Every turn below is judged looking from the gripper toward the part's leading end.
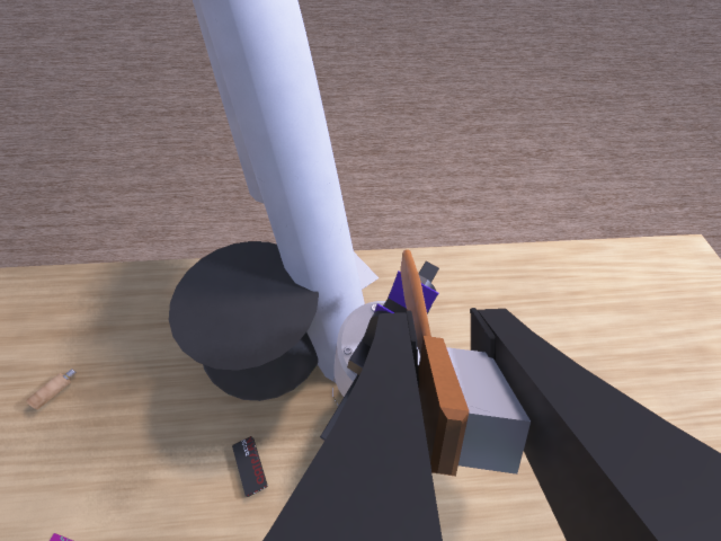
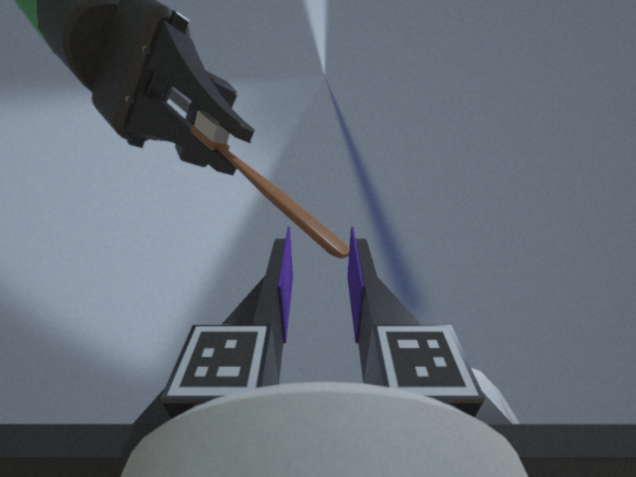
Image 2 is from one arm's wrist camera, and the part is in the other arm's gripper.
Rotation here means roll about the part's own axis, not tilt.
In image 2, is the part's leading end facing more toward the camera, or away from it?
Toward
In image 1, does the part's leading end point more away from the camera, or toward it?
Away
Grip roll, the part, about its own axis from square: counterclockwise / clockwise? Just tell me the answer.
Clockwise
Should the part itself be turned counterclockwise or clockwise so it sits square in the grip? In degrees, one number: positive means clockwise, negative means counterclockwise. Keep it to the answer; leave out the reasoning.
-10
